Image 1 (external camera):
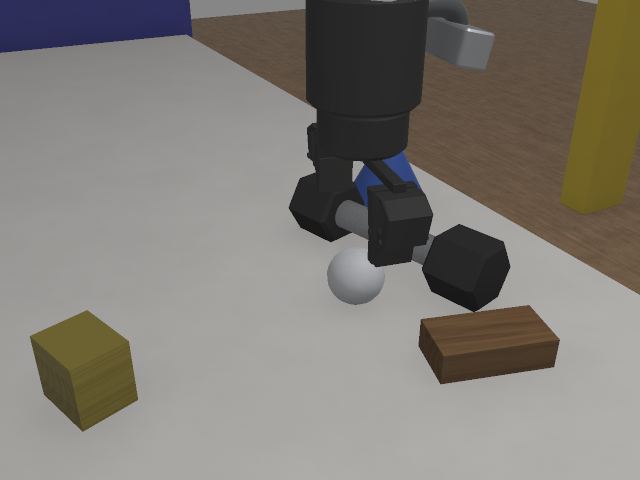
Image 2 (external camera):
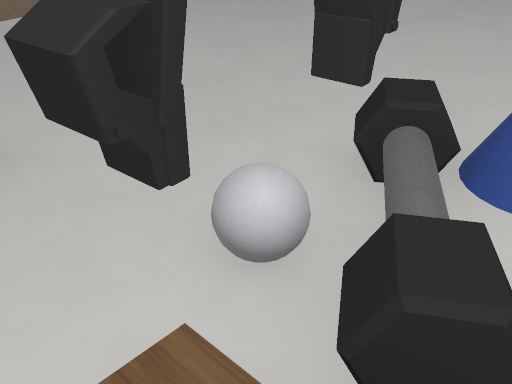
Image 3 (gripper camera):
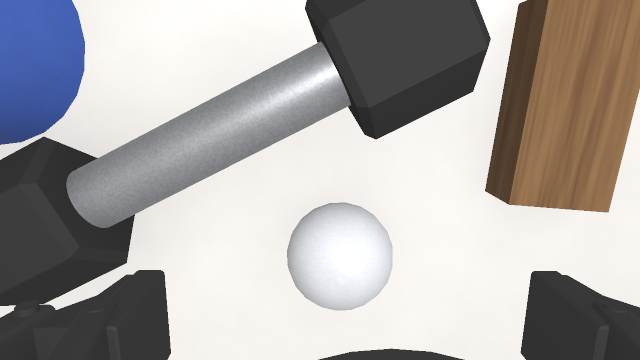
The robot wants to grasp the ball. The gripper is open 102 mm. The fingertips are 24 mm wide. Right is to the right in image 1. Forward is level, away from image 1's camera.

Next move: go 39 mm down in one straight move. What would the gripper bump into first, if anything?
Nothing
